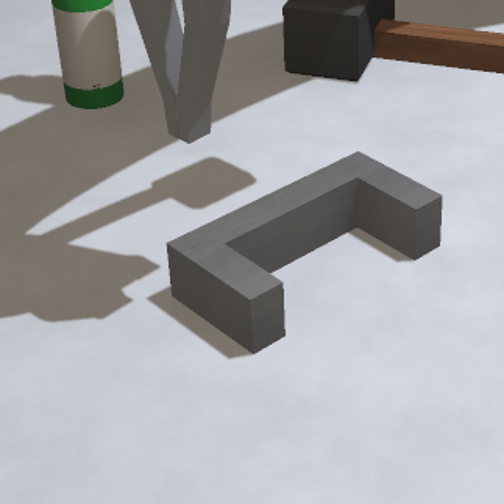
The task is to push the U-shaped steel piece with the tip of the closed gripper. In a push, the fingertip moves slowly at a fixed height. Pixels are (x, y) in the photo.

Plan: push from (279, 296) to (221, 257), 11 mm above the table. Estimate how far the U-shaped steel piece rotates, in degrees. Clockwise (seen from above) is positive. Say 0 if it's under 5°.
19
